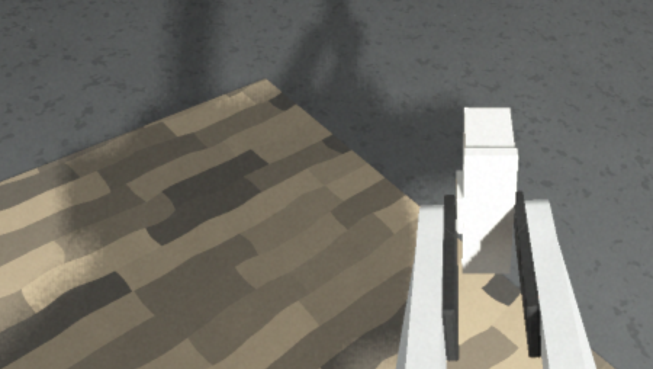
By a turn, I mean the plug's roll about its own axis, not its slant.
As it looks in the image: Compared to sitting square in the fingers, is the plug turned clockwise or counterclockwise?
clockwise
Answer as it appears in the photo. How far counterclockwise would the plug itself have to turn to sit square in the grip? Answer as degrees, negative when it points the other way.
4
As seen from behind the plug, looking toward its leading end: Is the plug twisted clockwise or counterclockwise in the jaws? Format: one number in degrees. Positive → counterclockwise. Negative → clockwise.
-4
